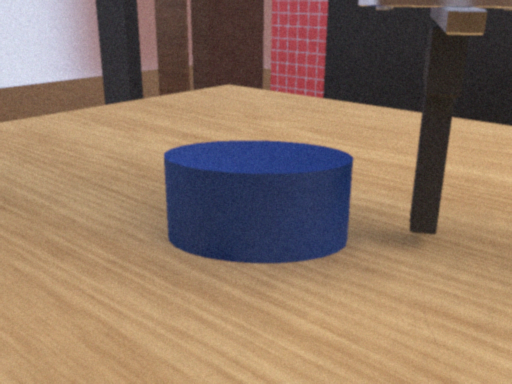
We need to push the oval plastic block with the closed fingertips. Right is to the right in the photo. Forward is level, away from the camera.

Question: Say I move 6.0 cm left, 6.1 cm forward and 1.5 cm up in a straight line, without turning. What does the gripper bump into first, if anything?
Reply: Nothing
